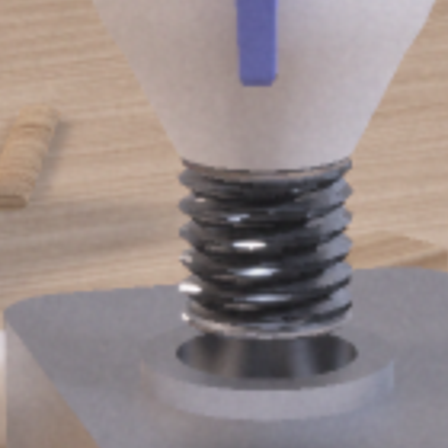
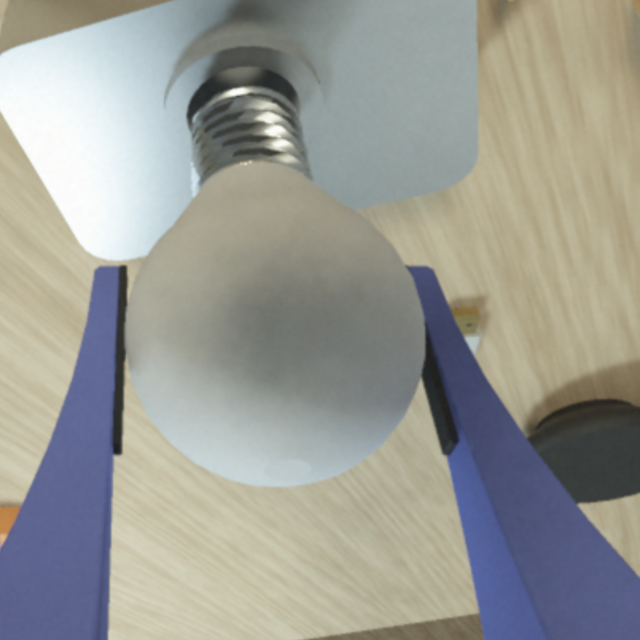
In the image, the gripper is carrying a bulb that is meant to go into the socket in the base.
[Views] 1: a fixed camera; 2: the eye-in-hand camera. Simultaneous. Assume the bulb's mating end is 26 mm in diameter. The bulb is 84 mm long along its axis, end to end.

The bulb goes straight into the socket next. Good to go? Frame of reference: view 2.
Yes. It's lined up and straight, so push it straight in.
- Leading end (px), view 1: x=266, y=318
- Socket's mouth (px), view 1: x=266, y=352
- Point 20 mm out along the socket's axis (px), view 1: x=265, y=222
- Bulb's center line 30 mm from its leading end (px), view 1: x=264, y=122
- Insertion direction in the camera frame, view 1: [0.03, 0.97, 0.23]
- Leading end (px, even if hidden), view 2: x=244, y=128
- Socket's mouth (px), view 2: x=243, y=114
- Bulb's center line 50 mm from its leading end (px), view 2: x=266, y=299
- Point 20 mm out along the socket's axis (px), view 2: x=250, y=171
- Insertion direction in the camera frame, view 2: [0.00, -0.74, 0.67]
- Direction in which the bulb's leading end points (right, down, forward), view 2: [0.00, -0.74, 0.67]
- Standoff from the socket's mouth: 5.3 mm
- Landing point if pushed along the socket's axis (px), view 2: x=243, y=114
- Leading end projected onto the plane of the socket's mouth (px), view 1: x=266, y=352
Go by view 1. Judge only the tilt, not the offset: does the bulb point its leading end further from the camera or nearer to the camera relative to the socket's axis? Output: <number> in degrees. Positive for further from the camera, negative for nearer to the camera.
0
